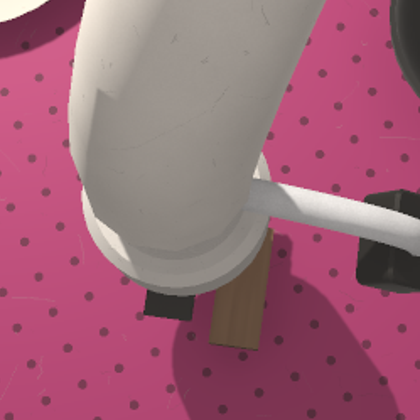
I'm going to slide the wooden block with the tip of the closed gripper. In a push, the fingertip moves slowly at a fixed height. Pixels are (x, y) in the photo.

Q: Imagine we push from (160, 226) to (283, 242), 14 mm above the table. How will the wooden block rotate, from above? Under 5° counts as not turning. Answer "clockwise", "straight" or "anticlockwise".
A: clockwise
